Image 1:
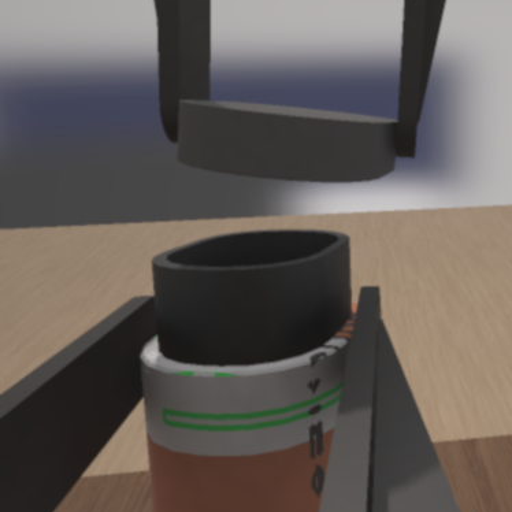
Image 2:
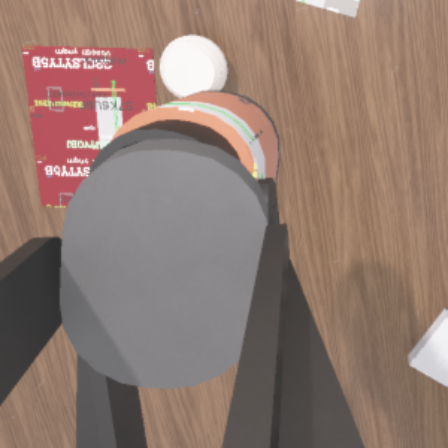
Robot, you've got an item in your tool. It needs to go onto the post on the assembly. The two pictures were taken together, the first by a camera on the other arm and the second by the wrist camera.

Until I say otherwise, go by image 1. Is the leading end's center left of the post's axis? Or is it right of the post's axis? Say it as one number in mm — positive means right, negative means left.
+9.3

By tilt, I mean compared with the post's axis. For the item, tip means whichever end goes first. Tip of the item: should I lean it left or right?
Right.

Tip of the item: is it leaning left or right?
Left.

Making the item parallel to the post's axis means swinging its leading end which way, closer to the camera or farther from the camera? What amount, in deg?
closer, 4.2°

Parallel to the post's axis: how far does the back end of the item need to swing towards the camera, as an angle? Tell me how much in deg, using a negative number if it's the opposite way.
-4.2

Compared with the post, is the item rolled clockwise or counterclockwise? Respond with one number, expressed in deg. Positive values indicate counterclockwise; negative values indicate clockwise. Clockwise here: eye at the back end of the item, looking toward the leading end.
+1.1

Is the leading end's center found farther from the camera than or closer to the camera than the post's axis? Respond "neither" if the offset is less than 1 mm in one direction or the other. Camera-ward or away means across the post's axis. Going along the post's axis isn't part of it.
closer

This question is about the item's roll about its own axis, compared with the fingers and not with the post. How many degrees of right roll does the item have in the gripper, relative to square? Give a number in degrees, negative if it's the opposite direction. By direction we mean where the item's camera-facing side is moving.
-9.0
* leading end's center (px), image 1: (295, 163)
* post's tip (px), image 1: (259, 246)
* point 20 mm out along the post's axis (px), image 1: (254, 162)
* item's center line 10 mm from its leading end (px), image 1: (298, 120)
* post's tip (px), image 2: (156, 224)
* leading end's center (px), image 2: (173, 253)
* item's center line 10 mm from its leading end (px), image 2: (166, 270)
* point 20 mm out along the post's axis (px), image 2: (130, 248)
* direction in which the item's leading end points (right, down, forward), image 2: [-0.12, -0.21, 0.97]
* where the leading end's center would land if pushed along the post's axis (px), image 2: (193, 229)
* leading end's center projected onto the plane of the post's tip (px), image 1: (299, 246)

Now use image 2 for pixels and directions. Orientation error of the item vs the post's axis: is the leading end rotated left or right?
left
